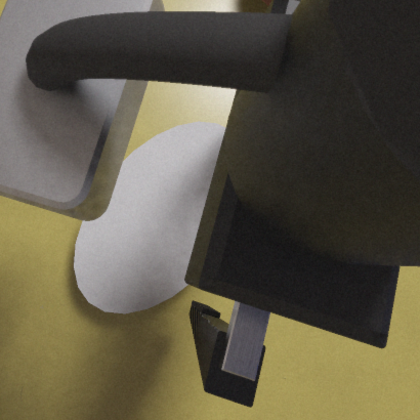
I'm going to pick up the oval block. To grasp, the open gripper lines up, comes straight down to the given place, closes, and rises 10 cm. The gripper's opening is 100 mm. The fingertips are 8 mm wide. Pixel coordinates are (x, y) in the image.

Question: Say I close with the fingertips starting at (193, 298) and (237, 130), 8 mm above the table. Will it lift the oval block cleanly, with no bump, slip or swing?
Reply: No.
